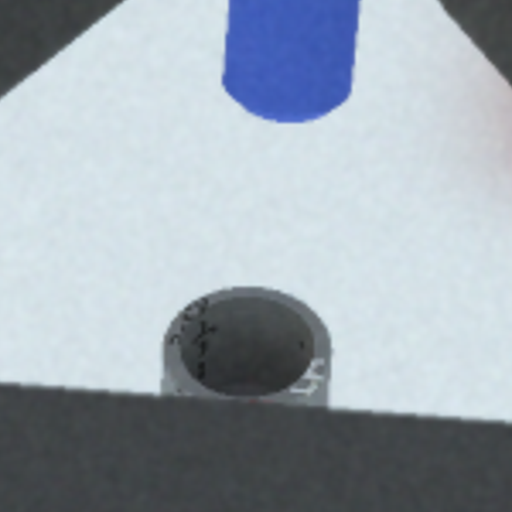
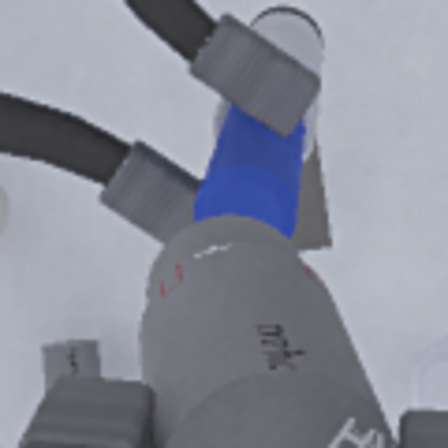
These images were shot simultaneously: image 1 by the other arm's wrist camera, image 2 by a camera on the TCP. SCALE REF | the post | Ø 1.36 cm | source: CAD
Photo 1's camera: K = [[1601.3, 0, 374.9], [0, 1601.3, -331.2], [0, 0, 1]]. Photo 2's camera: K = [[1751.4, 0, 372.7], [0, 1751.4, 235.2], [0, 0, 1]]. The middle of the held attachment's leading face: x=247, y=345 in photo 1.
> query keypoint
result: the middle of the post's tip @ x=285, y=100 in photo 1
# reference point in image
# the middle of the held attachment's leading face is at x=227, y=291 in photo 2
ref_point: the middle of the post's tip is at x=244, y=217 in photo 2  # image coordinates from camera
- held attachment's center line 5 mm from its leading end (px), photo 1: x=245, y=380
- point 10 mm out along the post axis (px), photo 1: x=277, y=186
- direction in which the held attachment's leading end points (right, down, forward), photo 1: [0.06, -0.93, -0.36]
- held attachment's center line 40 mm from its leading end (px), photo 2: x=266, y=433
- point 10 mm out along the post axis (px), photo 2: x=240, y=236
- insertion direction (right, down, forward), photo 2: [-0.02, -0.24, 0.97]
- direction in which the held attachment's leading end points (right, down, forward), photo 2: [-0.17, -0.30, 0.94]
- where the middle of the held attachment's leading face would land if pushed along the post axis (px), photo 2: x=241, y=231
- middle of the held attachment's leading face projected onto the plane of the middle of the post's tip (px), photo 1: x=269, y=95
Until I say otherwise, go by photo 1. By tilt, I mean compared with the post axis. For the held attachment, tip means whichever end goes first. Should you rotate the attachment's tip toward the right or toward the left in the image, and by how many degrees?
Toward the right, 2°
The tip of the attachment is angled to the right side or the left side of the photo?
It is angled to the left side.
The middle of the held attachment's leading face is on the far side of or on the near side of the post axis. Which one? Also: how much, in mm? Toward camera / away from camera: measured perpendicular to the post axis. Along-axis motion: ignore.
far side, 0.7 mm
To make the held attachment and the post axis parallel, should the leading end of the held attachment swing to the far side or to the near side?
far side
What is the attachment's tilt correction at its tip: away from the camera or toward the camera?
The tip needs 9° away from the camera.
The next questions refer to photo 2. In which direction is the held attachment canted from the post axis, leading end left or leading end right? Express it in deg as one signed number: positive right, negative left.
-9
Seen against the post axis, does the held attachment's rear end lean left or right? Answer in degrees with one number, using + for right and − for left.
+9
